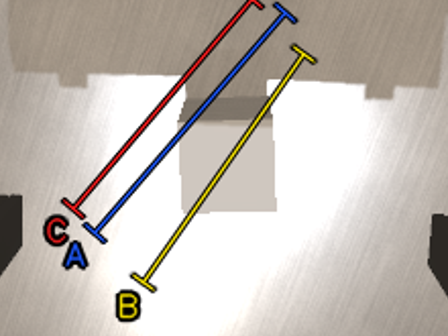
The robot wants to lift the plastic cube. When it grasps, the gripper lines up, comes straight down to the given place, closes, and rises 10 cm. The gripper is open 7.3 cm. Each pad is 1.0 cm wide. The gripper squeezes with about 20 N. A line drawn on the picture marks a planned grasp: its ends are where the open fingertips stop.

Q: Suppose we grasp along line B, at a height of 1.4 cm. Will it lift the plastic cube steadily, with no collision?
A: Yes.
